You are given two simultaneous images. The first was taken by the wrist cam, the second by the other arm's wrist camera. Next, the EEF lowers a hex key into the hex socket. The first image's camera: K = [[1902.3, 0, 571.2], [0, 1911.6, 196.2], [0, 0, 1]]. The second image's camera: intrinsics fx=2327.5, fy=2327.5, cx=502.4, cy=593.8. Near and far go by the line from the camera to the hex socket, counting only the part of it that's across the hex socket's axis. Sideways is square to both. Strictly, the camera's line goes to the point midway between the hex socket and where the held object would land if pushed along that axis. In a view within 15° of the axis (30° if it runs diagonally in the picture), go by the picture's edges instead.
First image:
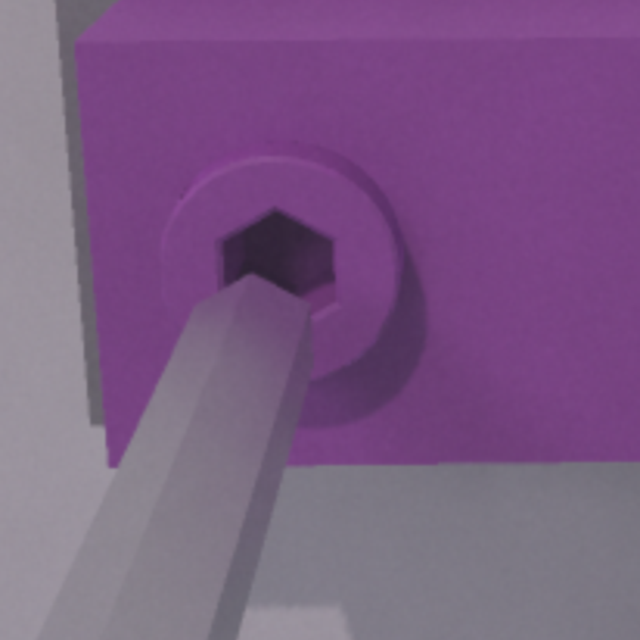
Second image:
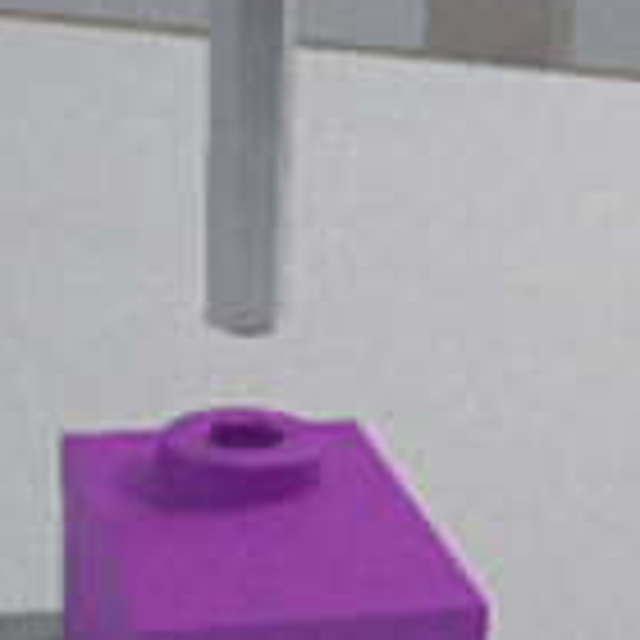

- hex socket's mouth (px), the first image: (278, 274)
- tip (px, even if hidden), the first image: (255, 332)
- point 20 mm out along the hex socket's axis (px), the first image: (243, 368)
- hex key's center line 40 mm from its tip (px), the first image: (155, 601)
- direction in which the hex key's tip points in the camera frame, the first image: [-0.02, -0.29, 0.96]
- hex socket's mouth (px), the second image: (242, 434)
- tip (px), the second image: (246, 325)
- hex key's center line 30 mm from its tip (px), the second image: (251, 63)
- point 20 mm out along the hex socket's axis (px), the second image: (246, 270)
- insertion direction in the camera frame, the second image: [-0.07, 0.91, 0.42]
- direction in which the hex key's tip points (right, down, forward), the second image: [-0.07, 0.91, 0.42]
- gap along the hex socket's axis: 13.4 mm
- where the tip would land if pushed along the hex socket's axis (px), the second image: (243, 434)
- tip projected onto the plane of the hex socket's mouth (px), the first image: (278, 272)
